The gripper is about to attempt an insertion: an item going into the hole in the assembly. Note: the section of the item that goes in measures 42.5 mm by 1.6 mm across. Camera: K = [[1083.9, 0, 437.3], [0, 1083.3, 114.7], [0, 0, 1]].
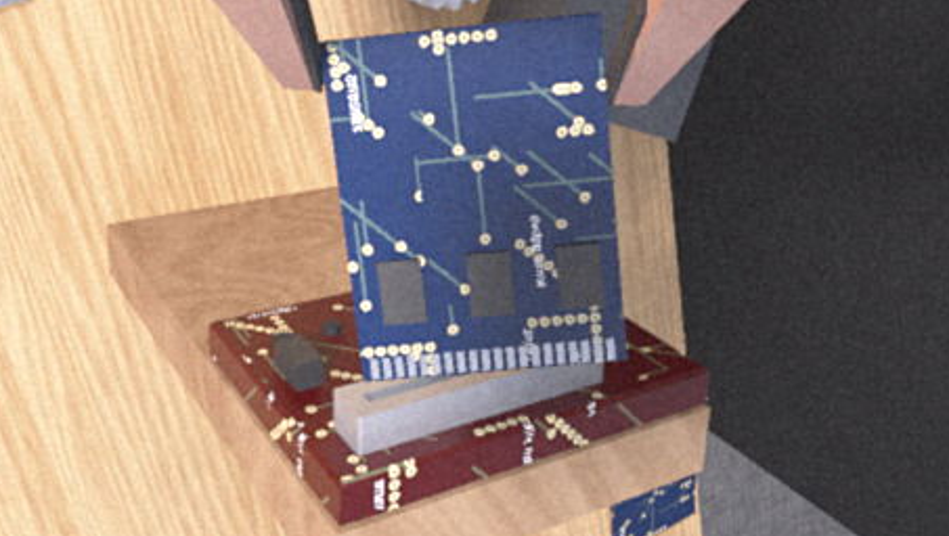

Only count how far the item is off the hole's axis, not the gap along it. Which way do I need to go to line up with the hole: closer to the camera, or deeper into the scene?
Deeper into the scene.
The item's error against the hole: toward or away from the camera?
Toward
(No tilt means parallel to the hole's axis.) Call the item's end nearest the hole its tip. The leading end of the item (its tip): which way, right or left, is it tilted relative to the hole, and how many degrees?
Right, 9°
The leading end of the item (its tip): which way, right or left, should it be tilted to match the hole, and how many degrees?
Left, 9°
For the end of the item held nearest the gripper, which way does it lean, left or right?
left
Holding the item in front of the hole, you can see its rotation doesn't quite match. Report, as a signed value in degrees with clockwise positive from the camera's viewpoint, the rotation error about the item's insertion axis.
+33 degrees
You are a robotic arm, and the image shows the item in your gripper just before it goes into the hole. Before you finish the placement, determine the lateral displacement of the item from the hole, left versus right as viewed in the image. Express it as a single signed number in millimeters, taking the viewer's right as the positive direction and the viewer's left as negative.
+3.2 mm
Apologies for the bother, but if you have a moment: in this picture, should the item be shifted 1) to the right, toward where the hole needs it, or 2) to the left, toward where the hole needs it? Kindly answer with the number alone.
2
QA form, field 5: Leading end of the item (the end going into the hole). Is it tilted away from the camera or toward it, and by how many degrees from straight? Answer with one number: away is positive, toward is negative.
-4°
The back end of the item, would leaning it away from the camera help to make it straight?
No
